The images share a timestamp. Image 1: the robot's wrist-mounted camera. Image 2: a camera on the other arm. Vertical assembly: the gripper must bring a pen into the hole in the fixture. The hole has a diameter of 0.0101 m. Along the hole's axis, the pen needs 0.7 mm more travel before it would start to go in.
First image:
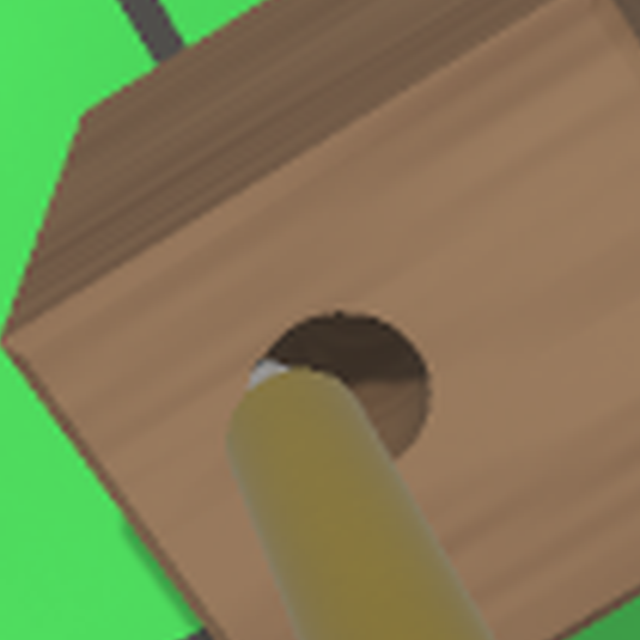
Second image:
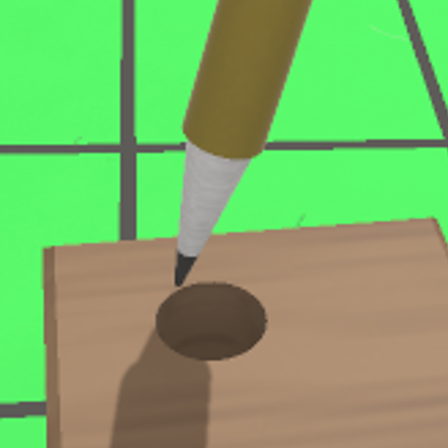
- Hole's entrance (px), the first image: (342, 395)
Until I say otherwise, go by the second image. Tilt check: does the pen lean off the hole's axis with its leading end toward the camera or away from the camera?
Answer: Toward
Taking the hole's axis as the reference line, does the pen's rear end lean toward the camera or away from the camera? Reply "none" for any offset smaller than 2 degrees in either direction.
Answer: Away
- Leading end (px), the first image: (261, 365)
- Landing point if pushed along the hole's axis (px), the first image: (262, 359)
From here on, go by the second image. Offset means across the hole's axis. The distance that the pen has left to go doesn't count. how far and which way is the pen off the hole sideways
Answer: 3.1 mm left
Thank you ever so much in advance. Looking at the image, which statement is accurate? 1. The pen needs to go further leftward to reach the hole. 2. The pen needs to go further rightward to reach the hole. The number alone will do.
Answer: 2
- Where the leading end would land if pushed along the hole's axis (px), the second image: (178, 290)
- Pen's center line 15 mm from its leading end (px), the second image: (218, 152)
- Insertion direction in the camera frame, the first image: [-0.08, -0.20, 0.98]
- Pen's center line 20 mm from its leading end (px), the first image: (304, 454)
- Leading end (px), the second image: (178, 284)
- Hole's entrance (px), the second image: (211, 320)
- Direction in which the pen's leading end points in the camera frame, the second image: [-0.32, 0.82, 0.48]
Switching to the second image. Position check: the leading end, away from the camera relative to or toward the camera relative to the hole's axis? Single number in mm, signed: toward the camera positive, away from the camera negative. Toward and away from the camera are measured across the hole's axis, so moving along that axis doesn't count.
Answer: -3.9
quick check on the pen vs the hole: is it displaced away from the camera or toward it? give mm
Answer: away from the camera, 3.9 mm
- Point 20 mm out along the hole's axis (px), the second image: (216, 143)
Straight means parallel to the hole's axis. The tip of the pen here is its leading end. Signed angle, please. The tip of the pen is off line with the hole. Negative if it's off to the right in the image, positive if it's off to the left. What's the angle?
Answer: 13°
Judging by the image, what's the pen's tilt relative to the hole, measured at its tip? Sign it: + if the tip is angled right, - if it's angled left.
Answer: -13°
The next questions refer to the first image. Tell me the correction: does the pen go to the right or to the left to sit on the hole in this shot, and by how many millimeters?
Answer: To the right, 4.7 millimeters
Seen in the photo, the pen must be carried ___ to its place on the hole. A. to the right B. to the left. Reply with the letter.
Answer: A
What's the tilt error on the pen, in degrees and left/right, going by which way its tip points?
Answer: 9° left
